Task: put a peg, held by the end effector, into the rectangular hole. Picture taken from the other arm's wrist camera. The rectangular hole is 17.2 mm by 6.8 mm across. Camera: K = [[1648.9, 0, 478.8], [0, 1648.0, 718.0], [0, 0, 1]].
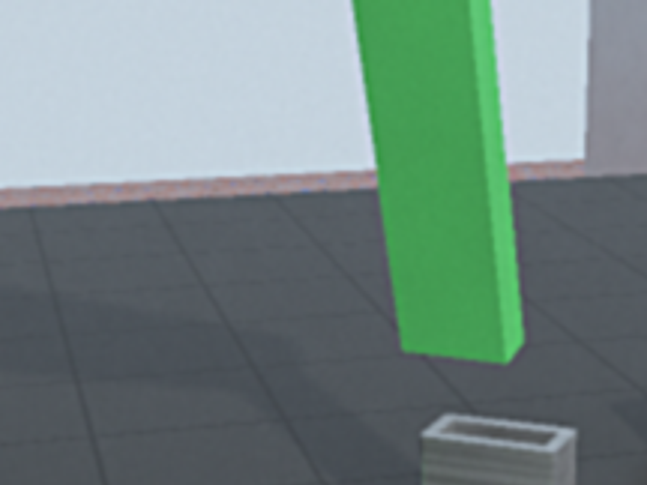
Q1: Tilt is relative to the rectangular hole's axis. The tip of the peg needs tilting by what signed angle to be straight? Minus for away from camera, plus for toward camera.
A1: +13°
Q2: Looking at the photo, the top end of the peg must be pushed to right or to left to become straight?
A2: right
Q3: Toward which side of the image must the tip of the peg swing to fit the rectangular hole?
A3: Left
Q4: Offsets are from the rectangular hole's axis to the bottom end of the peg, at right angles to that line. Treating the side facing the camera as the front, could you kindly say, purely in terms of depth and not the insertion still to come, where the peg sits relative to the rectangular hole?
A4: Behind it
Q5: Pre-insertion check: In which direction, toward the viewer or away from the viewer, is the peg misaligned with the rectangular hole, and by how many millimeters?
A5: Away from the viewer, 4.6 mm
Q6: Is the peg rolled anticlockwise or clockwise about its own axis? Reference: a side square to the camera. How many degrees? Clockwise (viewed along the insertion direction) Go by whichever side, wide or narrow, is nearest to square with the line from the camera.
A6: 27° clockwise
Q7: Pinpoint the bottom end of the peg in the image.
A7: [462, 346]
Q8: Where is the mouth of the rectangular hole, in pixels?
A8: [498, 432]
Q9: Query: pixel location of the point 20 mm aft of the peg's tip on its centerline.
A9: [447, 220]
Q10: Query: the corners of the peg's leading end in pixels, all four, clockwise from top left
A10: [420, 329], [523, 341], [506, 363], [402, 350]
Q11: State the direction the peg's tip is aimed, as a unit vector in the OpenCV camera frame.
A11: [0.10, 0.75, 0.65]
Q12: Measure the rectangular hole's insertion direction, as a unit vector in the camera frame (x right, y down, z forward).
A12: [0.00, 0.88, 0.48]
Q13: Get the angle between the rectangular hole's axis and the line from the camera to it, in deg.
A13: 71
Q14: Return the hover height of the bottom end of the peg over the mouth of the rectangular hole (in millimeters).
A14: 11.9
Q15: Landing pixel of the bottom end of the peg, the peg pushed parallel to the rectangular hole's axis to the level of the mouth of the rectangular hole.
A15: [462, 422]
